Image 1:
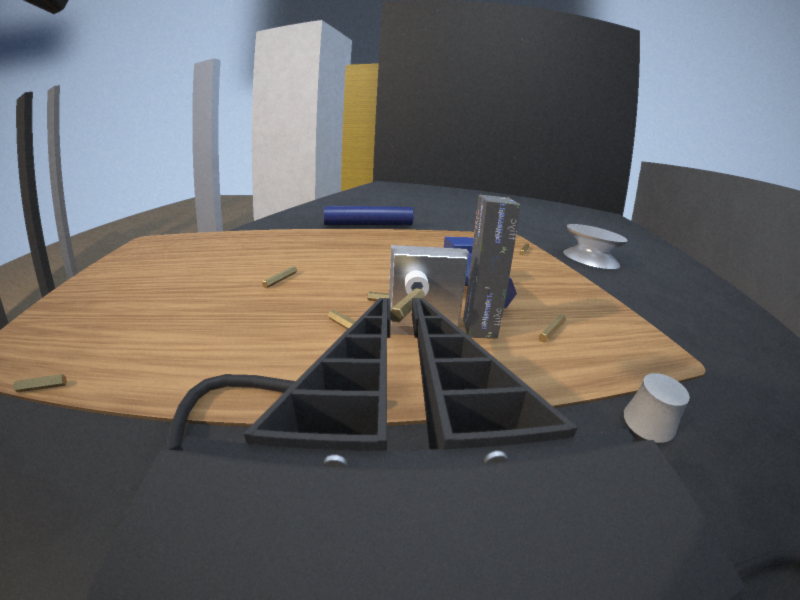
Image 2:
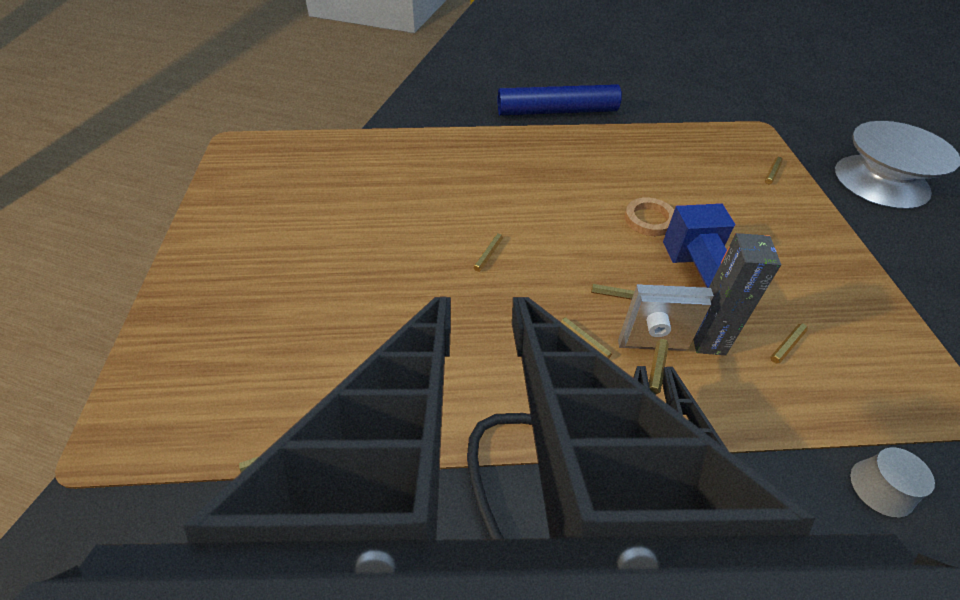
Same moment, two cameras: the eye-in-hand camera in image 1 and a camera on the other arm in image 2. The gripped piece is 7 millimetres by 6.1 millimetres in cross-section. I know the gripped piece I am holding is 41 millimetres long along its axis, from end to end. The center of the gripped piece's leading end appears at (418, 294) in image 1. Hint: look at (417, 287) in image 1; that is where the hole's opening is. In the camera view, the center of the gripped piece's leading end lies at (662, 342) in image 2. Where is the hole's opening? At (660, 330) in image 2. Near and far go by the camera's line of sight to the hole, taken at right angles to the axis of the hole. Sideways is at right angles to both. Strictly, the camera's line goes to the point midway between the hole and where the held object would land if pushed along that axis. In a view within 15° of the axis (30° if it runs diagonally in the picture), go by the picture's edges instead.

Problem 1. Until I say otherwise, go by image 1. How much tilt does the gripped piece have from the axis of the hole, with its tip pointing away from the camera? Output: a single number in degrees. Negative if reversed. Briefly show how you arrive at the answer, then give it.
Tip at (418, 294)
30 mm back along its center line: (402, 308)
If it were straight, that would be at (423, 321)
The difference has a component of 13.9 px nearer to the camera
At about 2.0 px/mm, that's 13.9 / 2.0 = 7.0 mm
Its rear end leans asin(7.0 / 30) = 13° that way, so its tip points further from the camera
=> +13
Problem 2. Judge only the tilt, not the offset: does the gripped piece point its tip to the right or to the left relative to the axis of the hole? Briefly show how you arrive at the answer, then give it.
Tip at (418, 294)
30 mm back along its center line: (402, 308)
If it were straight, that would be at (423, 321)
The difference has a component of 18.3 px to the left
At about 2.25 px/mm, that's 18.3 / 2.25 = 8.1 mm
Its rear end leans asin(8.1 / 30) = 16° that way, so its tip points to the right
=> Right
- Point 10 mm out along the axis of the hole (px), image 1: (418, 295)
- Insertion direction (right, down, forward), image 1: [-0.03, -0.41, 0.91]
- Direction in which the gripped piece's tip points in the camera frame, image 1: [0.28, -0.23, 0.93]
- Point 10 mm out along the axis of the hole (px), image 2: (662, 343)
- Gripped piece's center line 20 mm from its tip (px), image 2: (658, 365)
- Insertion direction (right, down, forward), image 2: [0.05, -0.75, 0.66]
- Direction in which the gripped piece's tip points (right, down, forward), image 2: [0.36, -0.58, 0.73]
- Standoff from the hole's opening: 8.9 mm
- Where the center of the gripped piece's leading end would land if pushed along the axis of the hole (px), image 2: (660, 330)
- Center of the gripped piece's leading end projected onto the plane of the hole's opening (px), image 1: (417, 287)
